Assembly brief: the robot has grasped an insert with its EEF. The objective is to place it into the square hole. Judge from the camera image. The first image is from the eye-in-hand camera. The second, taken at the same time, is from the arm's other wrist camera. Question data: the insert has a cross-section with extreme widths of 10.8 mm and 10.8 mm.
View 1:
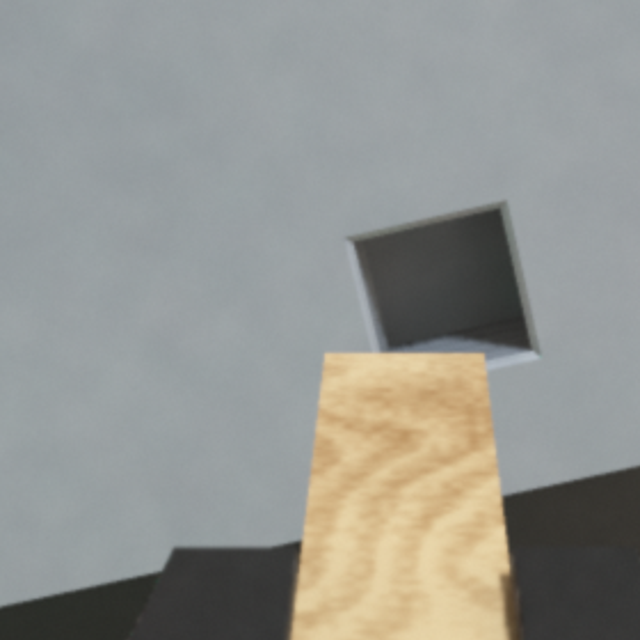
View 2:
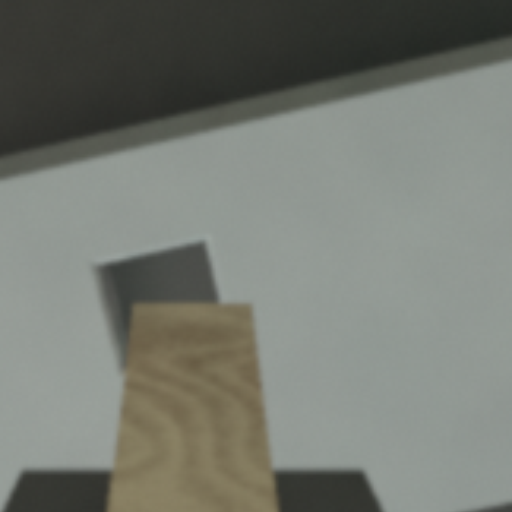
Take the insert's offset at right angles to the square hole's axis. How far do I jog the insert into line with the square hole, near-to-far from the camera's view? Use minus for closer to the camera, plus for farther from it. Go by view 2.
+2.3 mm
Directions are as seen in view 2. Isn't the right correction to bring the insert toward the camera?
No
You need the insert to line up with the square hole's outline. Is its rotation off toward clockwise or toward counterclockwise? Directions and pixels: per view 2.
It's off toward clockwise.
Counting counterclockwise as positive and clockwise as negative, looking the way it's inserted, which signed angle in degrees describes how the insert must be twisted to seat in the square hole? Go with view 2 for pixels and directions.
13°
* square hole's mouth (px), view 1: (443, 298)
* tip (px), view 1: (404, 429)
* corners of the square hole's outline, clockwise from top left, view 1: (352, 243), (500, 209), (532, 353), (387, 385)
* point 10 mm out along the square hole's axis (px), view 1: (445, 332)
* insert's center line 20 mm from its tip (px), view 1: (404, 531)
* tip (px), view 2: (192, 359)
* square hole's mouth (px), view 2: (164, 306)
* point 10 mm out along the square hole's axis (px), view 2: (162, 332)
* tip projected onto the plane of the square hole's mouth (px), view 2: (192, 286)
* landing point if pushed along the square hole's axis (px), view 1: (404, 325)
